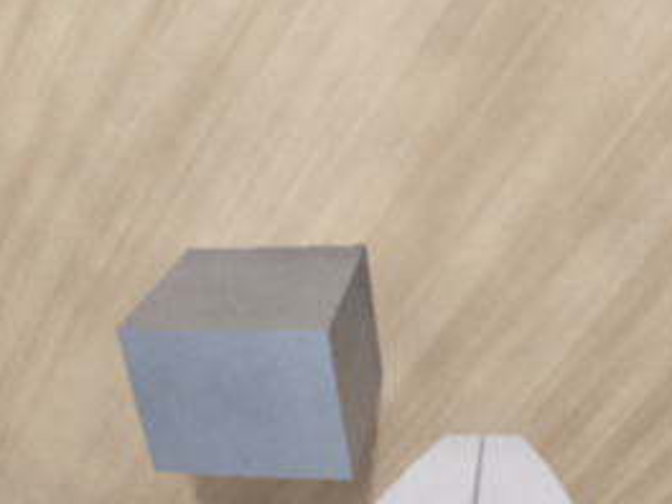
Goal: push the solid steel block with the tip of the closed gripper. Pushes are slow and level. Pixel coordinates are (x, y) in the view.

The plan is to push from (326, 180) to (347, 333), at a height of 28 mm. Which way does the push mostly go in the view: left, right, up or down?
down

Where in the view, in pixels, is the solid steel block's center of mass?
(261, 356)

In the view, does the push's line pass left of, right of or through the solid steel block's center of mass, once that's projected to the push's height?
Right of it

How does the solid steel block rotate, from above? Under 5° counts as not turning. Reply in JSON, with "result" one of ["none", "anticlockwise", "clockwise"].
{"result": "clockwise"}
